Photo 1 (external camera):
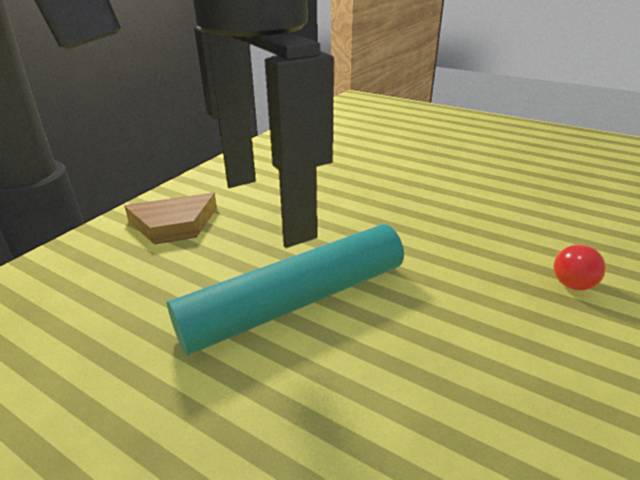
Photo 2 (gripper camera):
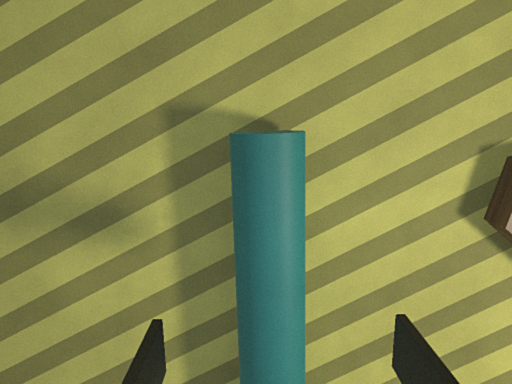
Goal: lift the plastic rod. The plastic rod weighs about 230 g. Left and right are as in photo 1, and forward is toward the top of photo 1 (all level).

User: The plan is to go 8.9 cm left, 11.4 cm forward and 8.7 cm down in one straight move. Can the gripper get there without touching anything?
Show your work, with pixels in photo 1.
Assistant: Path of the gripper's tip: (268, 210) to (196, 229)
Height above the table: 9.3 cm to 0.6 cm
After 14.2 cm, a finger hits the trapezoidal block at (201, 204).
Answer: No
